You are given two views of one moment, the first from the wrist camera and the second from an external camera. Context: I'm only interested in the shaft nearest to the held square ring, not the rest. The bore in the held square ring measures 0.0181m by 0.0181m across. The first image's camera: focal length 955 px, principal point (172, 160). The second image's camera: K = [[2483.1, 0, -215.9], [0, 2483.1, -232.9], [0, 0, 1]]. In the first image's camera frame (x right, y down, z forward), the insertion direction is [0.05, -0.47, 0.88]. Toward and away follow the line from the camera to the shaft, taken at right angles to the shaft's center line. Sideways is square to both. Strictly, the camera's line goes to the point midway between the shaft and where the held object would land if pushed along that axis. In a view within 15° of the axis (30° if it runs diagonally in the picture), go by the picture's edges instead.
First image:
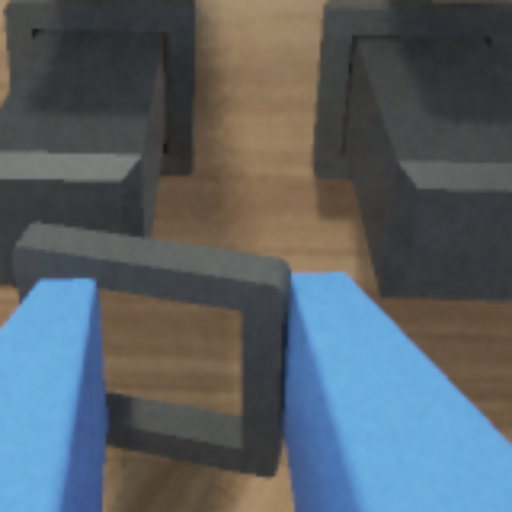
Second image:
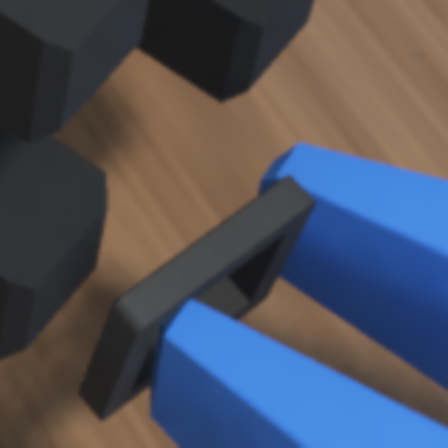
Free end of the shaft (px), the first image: (61, 233)
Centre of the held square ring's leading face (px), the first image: (160, 338)
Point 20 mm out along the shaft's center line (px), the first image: (25, 358)
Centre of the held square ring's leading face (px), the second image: (181, 285)
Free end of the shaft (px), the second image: (66, 278)
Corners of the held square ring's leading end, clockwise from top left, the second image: (112, 300), (292, 169), (242, 271), (74, 396)
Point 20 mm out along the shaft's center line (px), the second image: (227, 392)
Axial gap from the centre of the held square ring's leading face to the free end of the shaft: 8.1 mm
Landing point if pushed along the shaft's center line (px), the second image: (119, 242)
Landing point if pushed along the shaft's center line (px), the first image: (165, 290)
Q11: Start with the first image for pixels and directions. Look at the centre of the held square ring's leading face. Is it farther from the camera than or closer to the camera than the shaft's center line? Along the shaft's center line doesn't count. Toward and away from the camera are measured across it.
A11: Farther
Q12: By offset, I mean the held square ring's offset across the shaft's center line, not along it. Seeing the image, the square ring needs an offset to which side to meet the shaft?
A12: The left
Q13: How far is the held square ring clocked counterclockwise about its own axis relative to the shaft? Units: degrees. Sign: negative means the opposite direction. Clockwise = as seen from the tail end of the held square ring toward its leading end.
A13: 1.2
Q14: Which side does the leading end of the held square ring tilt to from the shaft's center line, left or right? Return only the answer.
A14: Right
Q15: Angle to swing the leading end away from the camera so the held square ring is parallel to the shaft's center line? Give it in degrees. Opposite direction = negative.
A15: 8.2
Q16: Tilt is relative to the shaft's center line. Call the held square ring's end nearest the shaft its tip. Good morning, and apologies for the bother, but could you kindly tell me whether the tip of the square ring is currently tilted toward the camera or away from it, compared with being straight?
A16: Toward
